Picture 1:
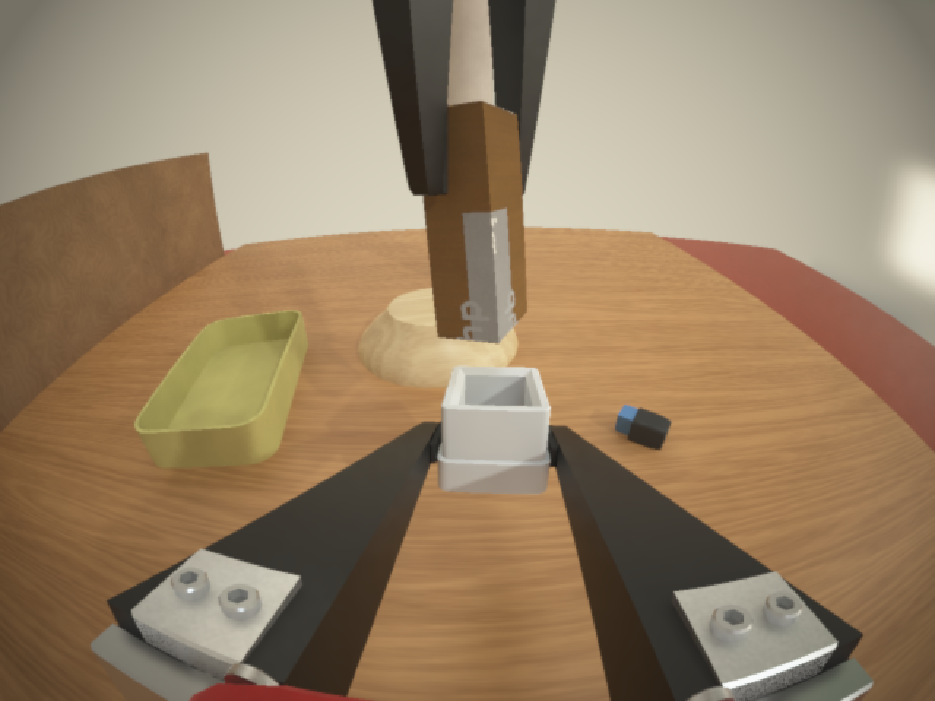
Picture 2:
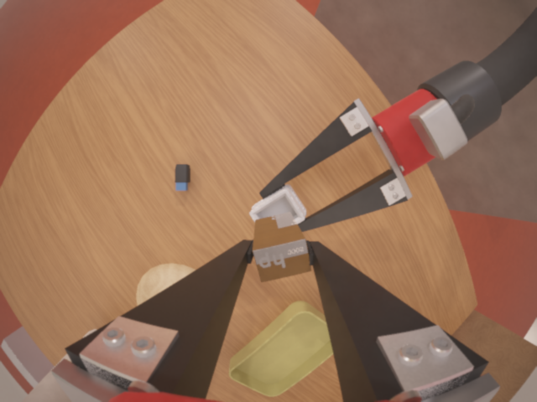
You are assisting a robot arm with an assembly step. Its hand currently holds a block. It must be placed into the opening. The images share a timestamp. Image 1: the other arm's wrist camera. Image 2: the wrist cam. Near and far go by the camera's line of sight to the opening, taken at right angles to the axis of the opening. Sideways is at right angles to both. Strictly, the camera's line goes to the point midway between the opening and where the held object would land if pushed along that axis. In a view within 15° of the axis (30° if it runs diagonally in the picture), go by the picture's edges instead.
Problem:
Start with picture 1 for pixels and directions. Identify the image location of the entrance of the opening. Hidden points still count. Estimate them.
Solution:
(495, 384)
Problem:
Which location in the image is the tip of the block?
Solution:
(485, 324)
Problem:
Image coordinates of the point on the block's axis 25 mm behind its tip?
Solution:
(479, 241)
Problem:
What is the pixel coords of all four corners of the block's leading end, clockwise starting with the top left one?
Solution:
(437, 338), (474, 308), (527, 312), (498, 344)
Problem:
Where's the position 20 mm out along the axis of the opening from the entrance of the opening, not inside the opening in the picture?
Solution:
(497, 321)
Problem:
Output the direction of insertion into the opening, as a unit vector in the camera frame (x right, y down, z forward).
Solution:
[-0.01, 0.97, 0.26]
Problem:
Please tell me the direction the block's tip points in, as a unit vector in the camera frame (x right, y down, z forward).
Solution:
[0.08, 0.91, 0.41]
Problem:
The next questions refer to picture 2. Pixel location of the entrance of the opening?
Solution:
(276, 216)
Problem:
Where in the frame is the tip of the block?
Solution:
(275, 227)
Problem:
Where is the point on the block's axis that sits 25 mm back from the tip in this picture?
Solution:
(277, 237)
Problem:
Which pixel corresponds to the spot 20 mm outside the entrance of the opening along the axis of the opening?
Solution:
(273, 223)
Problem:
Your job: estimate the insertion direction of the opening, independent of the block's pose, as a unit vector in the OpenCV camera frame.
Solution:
[0.14, -0.19, 0.97]
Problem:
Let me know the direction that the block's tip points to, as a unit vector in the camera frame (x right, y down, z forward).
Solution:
[-0.03, -0.17, 0.99]
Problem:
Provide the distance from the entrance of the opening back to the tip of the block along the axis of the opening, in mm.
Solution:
18.8
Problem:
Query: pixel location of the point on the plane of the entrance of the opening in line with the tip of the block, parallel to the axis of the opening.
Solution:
(278, 220)
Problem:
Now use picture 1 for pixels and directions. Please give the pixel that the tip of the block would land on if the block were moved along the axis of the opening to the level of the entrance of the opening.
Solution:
(484, 383)
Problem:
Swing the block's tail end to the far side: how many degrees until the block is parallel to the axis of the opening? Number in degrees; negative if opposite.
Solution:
9
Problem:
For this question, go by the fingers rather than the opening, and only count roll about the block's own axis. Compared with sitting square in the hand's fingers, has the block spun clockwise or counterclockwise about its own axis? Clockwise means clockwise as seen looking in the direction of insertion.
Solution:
counterclockwise
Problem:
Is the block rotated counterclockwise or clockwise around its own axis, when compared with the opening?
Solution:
clockwise
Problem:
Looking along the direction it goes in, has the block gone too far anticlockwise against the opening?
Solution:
No
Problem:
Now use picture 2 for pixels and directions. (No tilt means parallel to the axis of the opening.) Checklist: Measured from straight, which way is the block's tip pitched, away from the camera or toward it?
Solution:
The tip is pitched 5° away from the camera.
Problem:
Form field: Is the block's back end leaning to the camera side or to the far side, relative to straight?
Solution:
The back end leans 5° to the camera side.
